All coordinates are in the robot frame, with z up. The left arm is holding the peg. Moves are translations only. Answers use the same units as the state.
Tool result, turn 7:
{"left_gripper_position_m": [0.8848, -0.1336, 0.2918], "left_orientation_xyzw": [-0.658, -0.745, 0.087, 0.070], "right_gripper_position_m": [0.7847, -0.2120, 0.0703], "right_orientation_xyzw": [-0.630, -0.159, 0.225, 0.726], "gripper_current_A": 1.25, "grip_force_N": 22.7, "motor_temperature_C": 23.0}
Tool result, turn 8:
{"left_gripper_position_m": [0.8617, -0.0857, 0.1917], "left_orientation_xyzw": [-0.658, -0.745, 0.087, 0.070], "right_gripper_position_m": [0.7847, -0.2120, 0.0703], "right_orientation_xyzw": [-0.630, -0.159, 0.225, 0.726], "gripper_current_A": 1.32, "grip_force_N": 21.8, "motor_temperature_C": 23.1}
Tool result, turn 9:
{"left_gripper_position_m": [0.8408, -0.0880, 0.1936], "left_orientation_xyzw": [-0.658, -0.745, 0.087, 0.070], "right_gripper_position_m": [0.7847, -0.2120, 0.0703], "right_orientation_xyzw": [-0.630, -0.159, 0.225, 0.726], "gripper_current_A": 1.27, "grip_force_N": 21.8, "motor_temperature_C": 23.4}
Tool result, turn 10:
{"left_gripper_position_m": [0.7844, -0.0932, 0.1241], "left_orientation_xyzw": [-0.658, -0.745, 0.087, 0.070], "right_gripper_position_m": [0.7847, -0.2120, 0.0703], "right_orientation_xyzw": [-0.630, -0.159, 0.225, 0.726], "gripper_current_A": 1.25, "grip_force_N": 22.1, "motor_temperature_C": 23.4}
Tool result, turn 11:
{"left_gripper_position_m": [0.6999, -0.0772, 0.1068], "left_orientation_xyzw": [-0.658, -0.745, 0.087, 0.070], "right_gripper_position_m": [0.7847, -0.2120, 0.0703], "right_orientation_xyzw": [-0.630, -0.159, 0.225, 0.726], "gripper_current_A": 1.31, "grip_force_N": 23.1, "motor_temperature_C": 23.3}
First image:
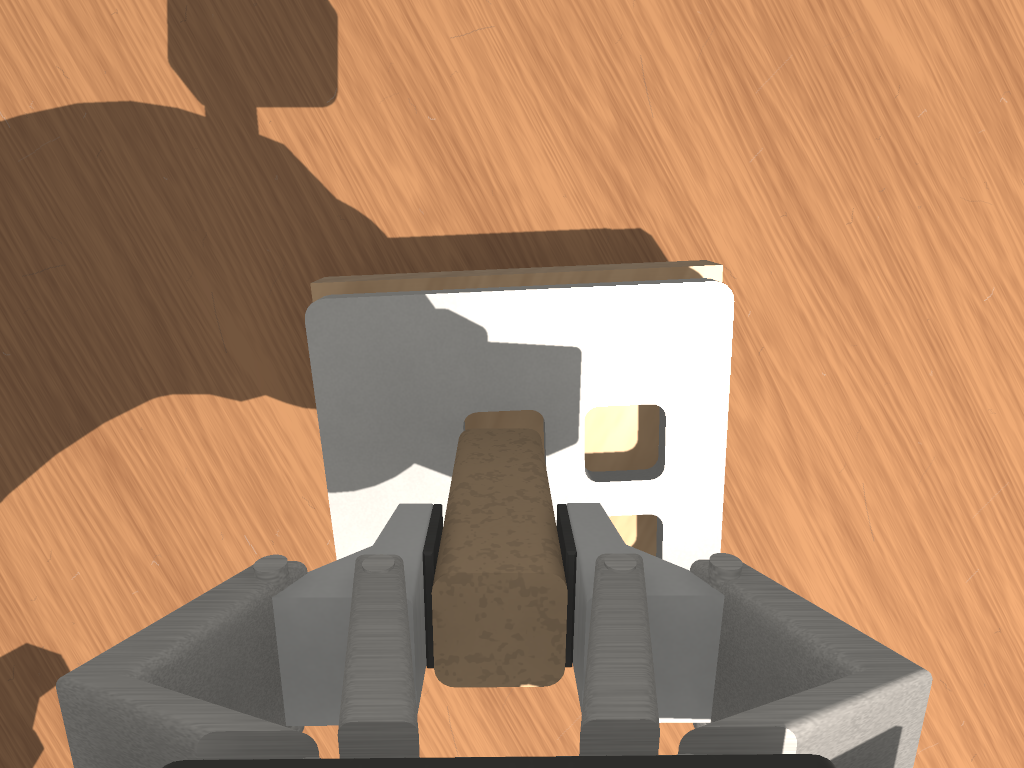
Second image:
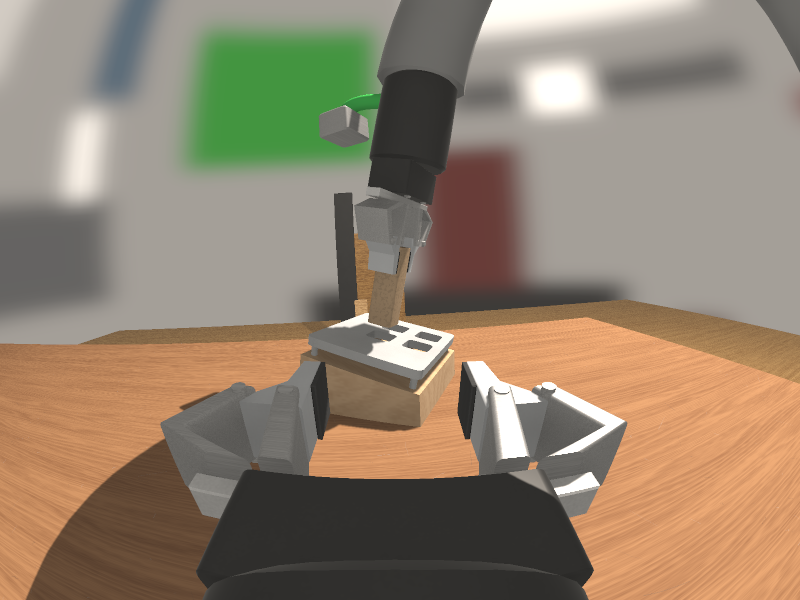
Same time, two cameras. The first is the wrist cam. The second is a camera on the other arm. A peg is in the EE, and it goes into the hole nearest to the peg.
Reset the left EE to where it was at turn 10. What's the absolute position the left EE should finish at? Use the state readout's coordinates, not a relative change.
[0.7844, -0.0932, 0.1241]
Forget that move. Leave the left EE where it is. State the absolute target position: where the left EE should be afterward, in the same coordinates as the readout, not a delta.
[0.6999, -0.0772, 0.1068]
